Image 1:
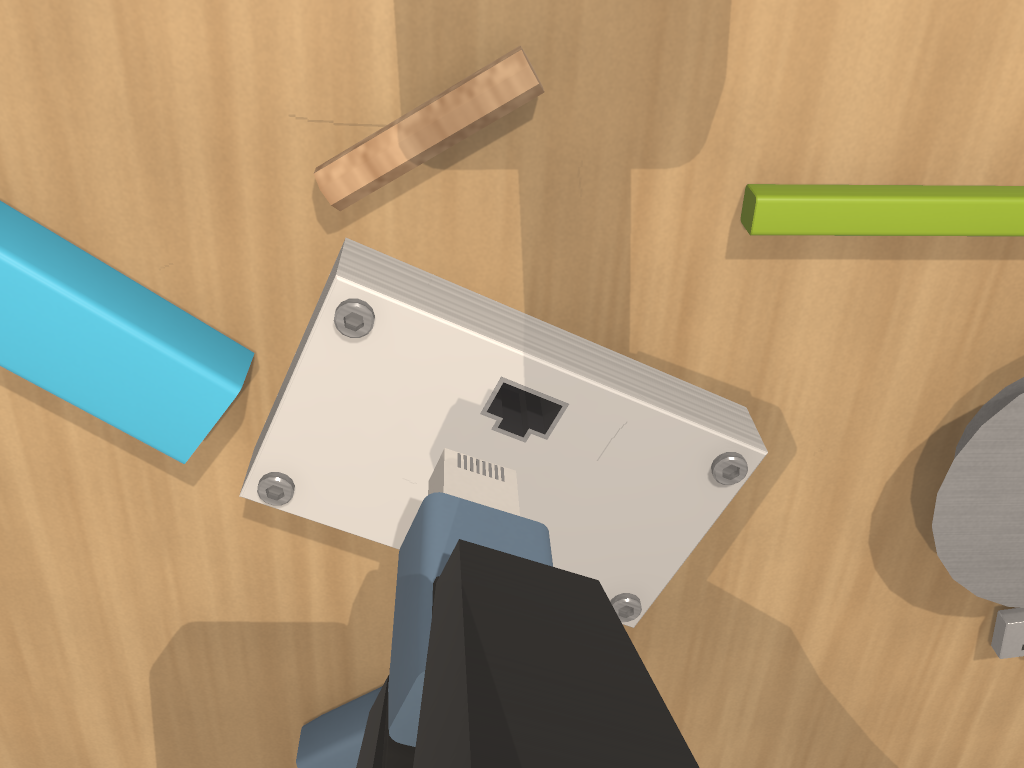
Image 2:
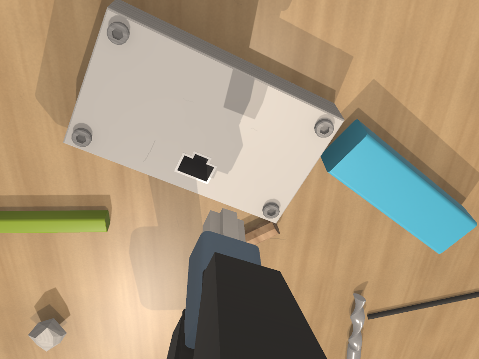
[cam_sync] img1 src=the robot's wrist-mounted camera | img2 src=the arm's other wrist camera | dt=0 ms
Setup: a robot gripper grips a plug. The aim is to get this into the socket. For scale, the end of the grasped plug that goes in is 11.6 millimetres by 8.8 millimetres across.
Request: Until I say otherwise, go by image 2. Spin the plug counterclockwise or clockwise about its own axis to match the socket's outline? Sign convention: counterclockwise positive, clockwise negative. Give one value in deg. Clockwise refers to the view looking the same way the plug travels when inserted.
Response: -3
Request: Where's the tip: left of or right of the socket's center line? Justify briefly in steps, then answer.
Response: Tip at (223, 222), socket at (195, 168)
Gap along the axis ≈ 26.2 mm
Pushed straight in, it lands at (222, 180)
Its miss has a component of 26.6 px right
Scale that way ≈ 2.7 px/mm
Offset = 26.6 / 2.7 = 9.9 mm
Answer: Right
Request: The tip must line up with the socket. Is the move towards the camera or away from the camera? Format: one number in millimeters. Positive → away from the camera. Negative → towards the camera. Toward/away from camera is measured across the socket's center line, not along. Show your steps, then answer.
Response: Image 2: tip at (223, 222), socket at (195, 168)
Image 1: tip at (472, 474), socket at (524, 408)
Let g be the gap along the axis, d the offset away from image 2's camera, and s the offset to the right in image 2
s ≈ 9.9 mm
In image 2 it looks 16.8 mm out along the axis: 0.5 g + 0.86 d - 0.05 s = 16.8
In image 1 it looks 9.1 mm out along the axis: 0.55 g - 0.83 d - 0.13 s = 9.1
Solving: g = 26.2 mm, d = 4.9 mm
Answer: -4.9
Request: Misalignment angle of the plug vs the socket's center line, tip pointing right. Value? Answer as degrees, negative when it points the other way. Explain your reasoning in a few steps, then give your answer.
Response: Tip at (223, 222)
10 mm back along its center line: (223, 242)
If it were straight, that would be at (223, 242)
The difference has a component of 0.0 px right
At about 3.27 px/mm, that's 0.0 / 3.27 = 0.0 mm
Its back end leans asin(0.0 / 10) = 0° that way
Answer: 0
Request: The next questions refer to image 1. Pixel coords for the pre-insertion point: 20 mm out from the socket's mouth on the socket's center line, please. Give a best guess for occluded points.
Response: (532, 476)
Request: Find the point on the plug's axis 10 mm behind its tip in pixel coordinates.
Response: (473, 517)
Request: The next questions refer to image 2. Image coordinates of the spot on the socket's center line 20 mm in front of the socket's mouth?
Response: (193, 199)
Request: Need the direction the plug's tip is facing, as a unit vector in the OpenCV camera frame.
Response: [-0.05, -0.52, 0.85]
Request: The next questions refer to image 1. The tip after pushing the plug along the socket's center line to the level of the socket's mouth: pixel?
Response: (470, 384)
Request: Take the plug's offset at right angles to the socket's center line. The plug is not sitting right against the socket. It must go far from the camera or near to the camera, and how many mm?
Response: Far from the camera, by 5.9 mm.
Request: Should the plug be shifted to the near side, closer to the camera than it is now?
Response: No
